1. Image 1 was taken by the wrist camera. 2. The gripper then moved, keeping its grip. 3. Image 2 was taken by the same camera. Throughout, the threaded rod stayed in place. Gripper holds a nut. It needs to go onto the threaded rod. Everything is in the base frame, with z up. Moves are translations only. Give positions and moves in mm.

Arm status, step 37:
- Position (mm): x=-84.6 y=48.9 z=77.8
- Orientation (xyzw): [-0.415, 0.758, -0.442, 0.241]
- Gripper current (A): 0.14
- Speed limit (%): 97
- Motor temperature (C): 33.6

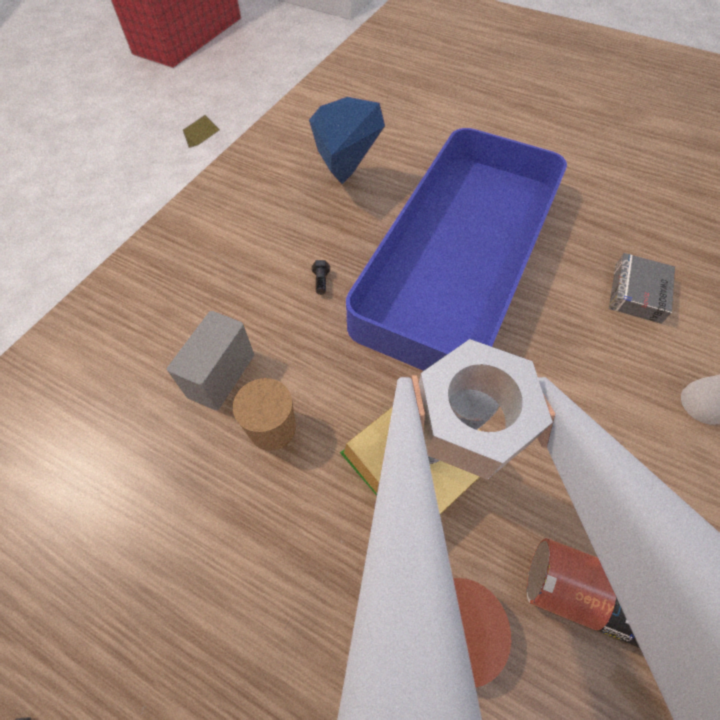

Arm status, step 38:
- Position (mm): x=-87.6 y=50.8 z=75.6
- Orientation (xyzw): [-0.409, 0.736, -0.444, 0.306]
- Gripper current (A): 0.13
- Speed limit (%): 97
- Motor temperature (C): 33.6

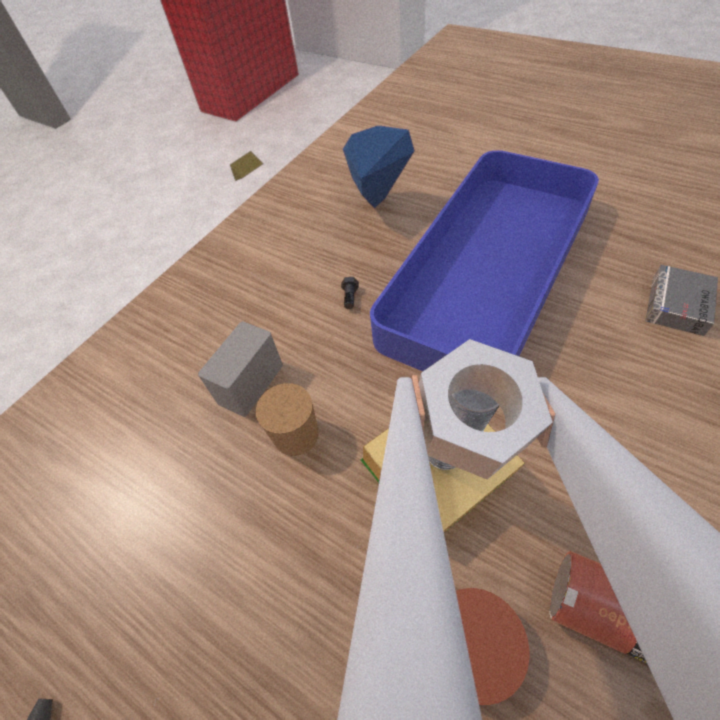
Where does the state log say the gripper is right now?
x=-87.6 y=50.8 z=75.6
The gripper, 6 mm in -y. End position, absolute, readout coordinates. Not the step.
x=-87.6 y=44.8 z=75.6
